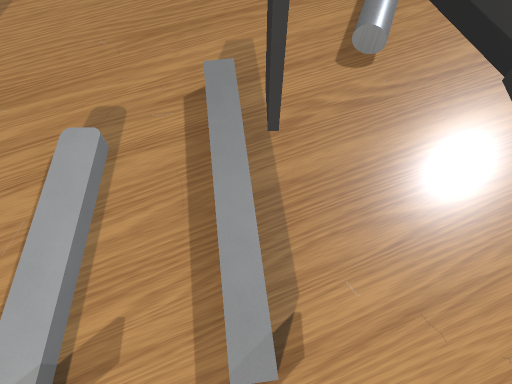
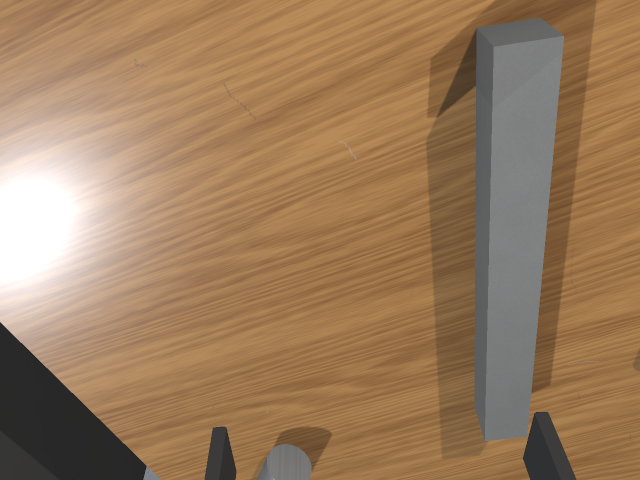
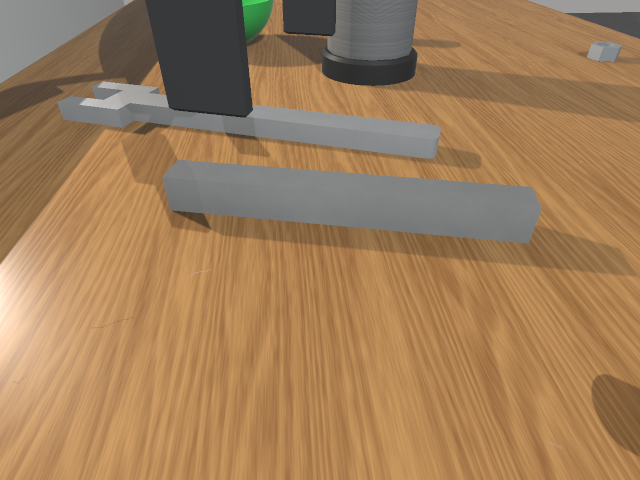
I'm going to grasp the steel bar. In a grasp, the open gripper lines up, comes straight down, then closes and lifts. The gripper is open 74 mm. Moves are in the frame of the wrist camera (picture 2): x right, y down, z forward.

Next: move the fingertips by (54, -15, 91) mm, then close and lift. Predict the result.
It's held firmly, and lifts cleanly.

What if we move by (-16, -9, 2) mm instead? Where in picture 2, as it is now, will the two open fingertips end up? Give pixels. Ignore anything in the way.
(169, 409) and (460, 395)

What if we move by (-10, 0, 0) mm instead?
(191, 447) and (485, 433)

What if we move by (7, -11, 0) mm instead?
(258, 404) and (553, 390)
